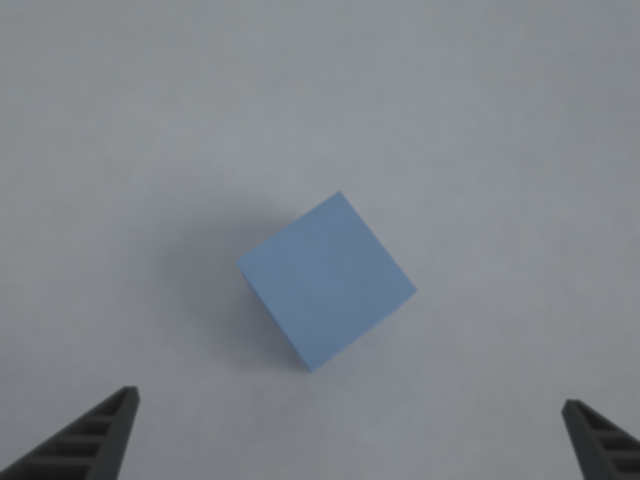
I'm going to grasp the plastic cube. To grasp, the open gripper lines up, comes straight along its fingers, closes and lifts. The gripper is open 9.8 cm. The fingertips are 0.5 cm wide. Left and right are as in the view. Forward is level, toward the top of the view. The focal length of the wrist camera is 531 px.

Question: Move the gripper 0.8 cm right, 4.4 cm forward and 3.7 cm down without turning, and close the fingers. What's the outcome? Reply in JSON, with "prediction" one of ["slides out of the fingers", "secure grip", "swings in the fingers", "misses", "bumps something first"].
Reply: {"prediction": "secure grip"}
